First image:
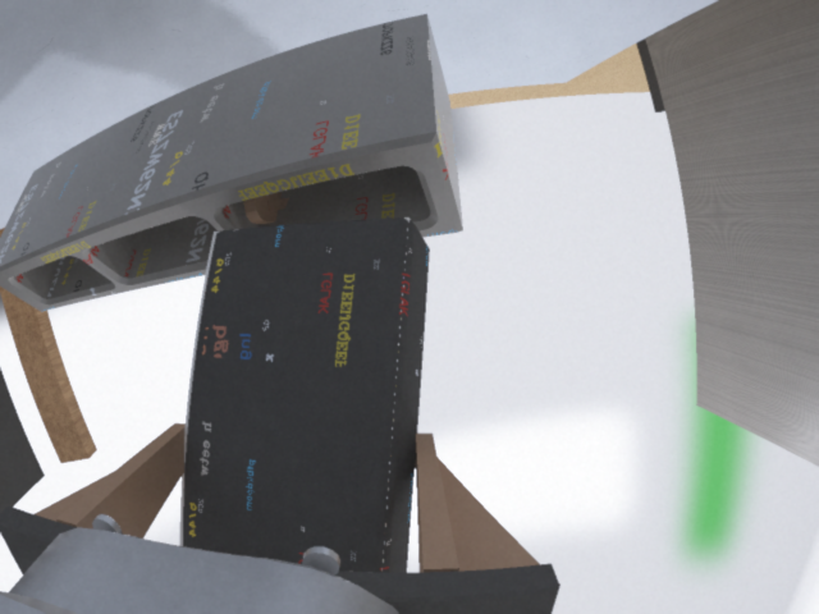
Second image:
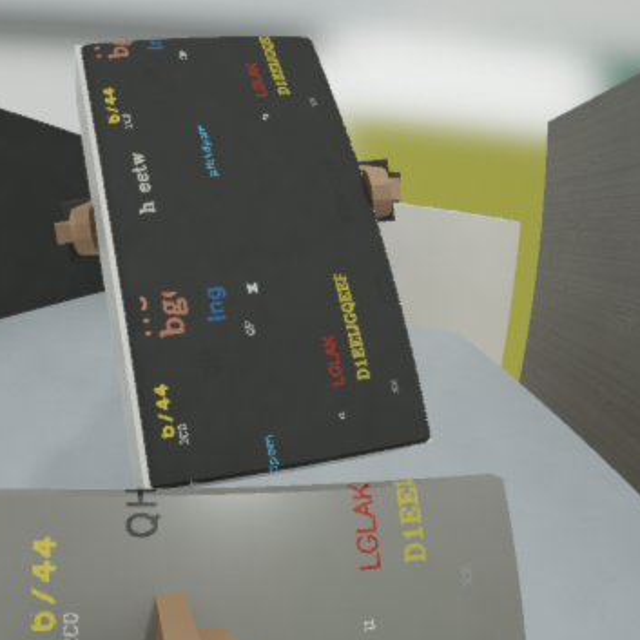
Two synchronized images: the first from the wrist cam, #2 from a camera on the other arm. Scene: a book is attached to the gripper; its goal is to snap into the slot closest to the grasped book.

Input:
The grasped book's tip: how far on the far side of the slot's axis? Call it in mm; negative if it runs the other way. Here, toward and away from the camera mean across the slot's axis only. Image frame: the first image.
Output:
0
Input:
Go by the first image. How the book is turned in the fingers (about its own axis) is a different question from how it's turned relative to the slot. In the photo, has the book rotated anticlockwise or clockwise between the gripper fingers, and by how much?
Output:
It has rotated 15.2° anticlockwise between the fingers.
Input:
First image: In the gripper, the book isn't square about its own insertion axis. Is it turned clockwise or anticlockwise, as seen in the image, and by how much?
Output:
anticlockwise, 15.2°
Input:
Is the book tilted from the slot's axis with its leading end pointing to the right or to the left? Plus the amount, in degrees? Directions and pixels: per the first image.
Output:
Right, 1.0 degrees
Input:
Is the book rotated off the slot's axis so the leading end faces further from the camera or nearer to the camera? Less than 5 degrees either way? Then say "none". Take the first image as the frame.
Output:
Nearer
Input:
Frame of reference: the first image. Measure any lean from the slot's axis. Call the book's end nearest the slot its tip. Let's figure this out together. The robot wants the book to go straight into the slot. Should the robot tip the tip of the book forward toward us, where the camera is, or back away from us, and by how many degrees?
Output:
Back away from us, 14.5 degrees.
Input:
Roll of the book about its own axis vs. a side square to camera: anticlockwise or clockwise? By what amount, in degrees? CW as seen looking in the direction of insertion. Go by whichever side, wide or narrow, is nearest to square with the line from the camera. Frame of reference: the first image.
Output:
Anticlockwise, 28.5 degrees
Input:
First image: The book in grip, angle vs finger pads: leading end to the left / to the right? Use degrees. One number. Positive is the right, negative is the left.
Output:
4.3
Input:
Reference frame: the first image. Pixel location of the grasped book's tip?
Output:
(319, 238)
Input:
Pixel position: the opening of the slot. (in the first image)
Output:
(322, 217)
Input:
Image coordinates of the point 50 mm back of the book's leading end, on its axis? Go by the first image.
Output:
(297, 423)
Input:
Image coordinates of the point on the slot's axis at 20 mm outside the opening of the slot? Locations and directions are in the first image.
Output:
(314, 277)
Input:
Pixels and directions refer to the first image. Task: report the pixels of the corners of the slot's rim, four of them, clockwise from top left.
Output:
(215, 213), (414, 169), (433, 224), (254, 255)
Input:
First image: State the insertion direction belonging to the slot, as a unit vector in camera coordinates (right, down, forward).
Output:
[-0.01, -0.89, 0.45]
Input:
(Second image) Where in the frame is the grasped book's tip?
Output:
(285, 471)
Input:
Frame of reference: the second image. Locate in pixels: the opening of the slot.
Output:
(289, 508)
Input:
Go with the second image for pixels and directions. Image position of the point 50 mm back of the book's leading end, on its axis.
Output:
(238, 238)
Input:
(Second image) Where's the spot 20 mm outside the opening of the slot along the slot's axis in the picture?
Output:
(279, 413)
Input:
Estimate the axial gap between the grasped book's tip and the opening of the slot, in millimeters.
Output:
8 mm
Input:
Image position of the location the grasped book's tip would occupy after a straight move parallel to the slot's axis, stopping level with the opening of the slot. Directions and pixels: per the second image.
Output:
(289, 509)
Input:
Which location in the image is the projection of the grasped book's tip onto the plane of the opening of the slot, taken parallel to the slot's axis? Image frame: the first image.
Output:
(321, 216)
